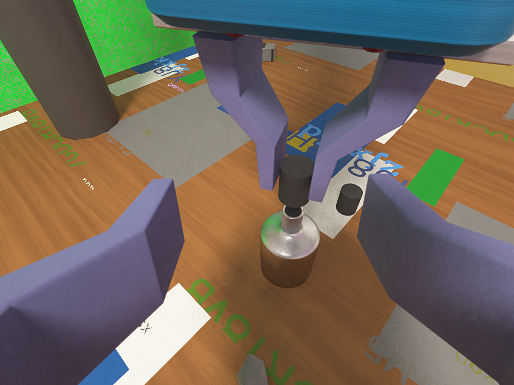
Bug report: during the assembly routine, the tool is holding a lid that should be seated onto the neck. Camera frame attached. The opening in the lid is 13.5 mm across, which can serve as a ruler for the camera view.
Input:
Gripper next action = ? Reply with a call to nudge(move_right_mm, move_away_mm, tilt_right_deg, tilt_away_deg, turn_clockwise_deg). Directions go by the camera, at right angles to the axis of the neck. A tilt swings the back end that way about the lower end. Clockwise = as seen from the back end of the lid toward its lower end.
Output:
nudge(0.6, -0.2, 0, 0, 0)
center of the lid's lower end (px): (293, 196)
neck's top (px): (293, 210)
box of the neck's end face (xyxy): [282, 202, 303, 218]
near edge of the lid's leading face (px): (292, 208)
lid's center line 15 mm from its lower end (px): (296, 174)
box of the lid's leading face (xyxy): [278, 184, 309, 208]
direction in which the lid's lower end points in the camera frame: [0.01, 0.68, 0.73]
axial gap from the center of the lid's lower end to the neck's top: 11.1 mm
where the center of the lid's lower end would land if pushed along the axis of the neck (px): (292, 209)
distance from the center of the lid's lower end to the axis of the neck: 0.7 mm
